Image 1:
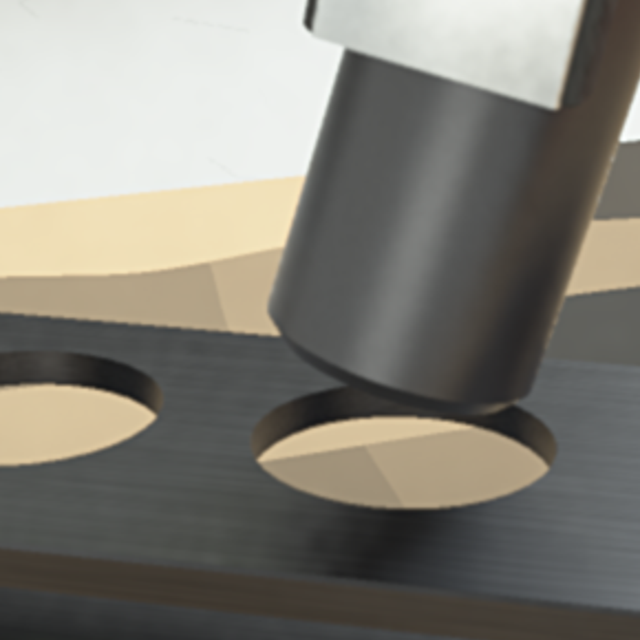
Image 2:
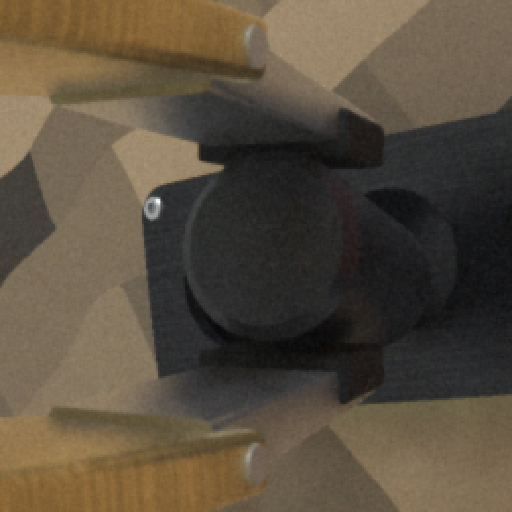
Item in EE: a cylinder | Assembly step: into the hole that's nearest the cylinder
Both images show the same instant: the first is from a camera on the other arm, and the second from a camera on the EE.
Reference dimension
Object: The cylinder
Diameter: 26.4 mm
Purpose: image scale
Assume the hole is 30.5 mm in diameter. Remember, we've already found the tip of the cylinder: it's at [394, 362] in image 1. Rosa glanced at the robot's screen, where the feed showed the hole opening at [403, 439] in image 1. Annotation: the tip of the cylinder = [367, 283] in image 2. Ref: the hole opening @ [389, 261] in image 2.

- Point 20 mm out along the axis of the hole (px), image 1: [408, 247]
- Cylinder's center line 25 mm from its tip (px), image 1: [475, 113]
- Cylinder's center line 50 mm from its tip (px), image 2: [280, 248]
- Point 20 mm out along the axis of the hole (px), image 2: [340, 261]
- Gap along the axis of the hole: 9.8 mm
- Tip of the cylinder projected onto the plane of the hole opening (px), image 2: [389, 281]
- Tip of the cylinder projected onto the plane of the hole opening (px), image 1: [392, 456]
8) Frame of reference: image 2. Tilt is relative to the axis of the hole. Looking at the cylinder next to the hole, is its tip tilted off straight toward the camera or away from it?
Its tip is tilted off away from the camera.
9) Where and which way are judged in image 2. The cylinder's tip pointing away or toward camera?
away
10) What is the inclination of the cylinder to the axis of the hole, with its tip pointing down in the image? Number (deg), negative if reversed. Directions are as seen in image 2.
+7
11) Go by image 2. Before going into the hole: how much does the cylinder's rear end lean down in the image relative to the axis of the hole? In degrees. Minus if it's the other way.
-7
